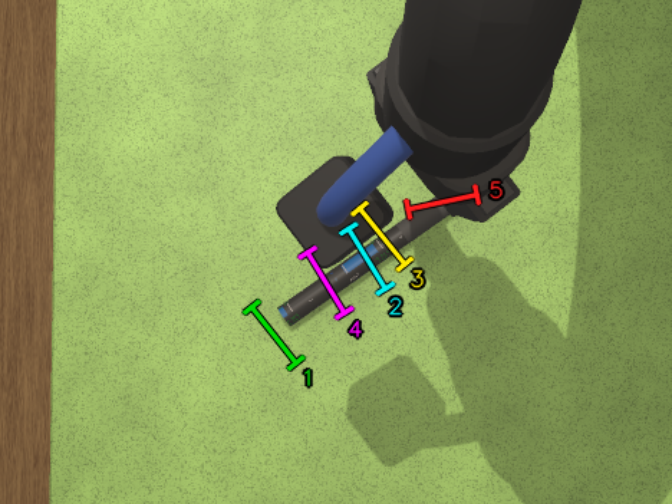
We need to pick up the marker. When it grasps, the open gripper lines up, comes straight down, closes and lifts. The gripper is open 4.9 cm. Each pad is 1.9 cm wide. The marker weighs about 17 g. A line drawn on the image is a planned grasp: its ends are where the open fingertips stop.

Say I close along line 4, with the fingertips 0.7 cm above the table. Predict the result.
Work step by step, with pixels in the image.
Open fingertips: (307, 252) and (344, 312)
Way in: clear.
The fingers overlap it by 0.9 cm from their tips.
Width at the pads: 1.5 cm
Once gripped, the pads press on it head-on.
Weight: about 17 g
Center of mass: (367, 258), 3.3 cm horizontally from the middle of where it's gripped
The pads can hold that.
Answer: It's held firmly, and lifts cleanly.
